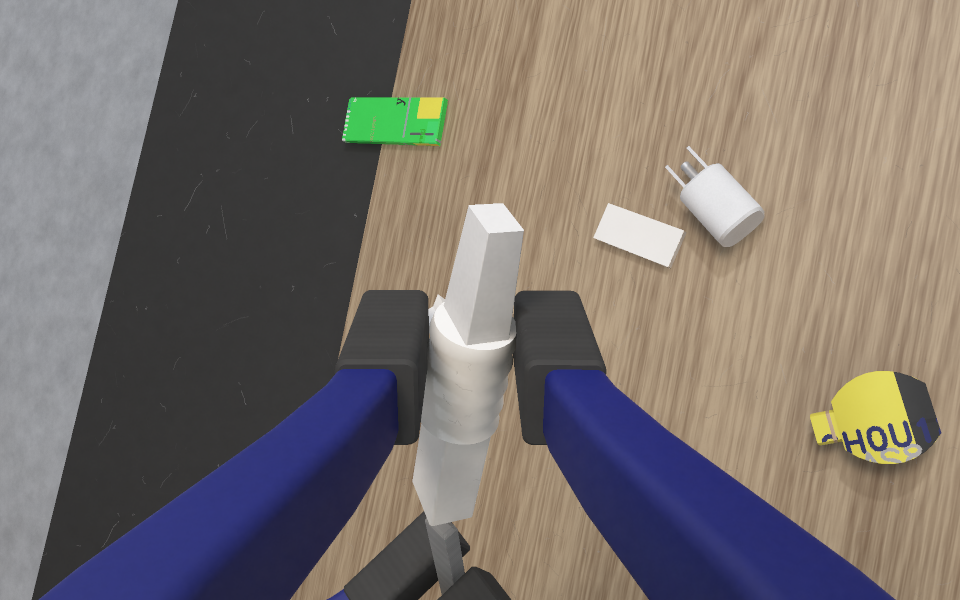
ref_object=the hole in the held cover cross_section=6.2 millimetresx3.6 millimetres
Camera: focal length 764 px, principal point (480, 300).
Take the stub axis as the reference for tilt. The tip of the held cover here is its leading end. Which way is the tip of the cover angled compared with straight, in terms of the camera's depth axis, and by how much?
Toward the camera, 8°

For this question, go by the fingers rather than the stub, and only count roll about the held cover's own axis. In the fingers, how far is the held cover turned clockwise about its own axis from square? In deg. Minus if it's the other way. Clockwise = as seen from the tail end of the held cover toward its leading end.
-21

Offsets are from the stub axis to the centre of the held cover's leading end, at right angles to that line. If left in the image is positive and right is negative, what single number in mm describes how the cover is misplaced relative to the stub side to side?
-1.0 mm

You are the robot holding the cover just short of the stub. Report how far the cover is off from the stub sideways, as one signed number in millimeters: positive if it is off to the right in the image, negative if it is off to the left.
+1.0 mm

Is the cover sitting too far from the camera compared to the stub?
No

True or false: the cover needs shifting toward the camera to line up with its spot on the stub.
False

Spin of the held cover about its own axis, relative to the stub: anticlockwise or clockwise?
Clockwise

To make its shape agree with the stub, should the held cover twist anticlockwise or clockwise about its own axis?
Anticlockwise

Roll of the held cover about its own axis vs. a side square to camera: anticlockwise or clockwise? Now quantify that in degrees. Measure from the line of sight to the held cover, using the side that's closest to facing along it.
28° anticlockwise
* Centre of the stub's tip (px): (440, 522)
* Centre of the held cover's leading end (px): (441, 498)
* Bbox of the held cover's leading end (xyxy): [411, 472, 473, 527]
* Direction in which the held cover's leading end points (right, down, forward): [-0.15, 0.80, 0.58]
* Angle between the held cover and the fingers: 75°
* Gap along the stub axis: 0.0137 m
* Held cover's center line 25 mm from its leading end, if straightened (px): (426, 416)
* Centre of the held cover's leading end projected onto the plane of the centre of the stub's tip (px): (448, 535)
